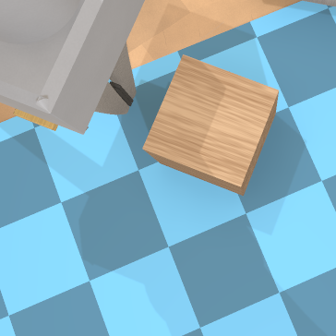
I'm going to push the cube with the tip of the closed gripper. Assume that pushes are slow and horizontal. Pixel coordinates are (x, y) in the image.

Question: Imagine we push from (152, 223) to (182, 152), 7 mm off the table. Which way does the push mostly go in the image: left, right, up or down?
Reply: up

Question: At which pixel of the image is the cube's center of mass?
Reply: (215, 129)

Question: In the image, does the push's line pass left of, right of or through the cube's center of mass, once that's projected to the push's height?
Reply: Left of it

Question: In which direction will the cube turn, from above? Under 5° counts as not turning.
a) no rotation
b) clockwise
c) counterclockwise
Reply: b
